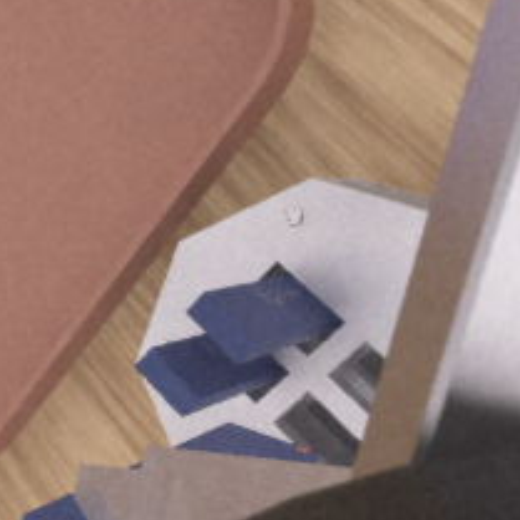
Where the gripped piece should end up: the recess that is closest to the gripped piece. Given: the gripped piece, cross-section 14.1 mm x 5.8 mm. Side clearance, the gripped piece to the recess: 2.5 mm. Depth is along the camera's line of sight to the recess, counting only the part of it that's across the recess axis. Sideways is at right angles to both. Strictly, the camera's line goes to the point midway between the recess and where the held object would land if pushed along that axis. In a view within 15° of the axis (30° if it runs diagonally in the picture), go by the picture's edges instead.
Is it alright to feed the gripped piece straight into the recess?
Not yet. Roll the gripped piece 30° clockwise, as seen from its tail end. Then slide it straight in.

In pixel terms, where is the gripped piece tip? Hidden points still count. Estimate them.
(269, 453)

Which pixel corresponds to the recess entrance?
(382, 391)

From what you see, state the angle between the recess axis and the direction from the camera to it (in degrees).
18

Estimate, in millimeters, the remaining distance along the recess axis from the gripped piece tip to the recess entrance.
62.9 mm

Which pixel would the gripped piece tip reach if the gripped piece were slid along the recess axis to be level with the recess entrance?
(390, 390)
